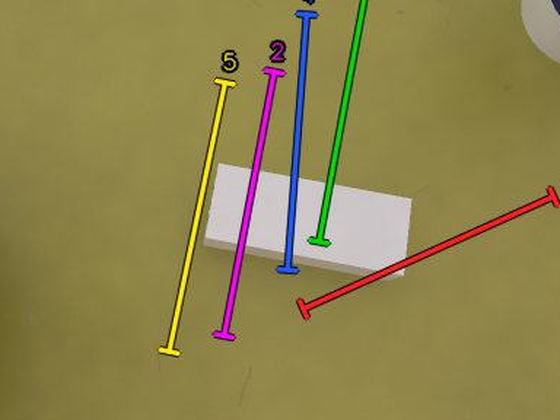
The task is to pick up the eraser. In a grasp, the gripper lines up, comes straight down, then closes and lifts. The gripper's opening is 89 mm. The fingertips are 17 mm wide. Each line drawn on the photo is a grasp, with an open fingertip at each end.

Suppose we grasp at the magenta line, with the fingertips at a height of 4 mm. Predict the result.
It's held firmly, and lifts cleanly.
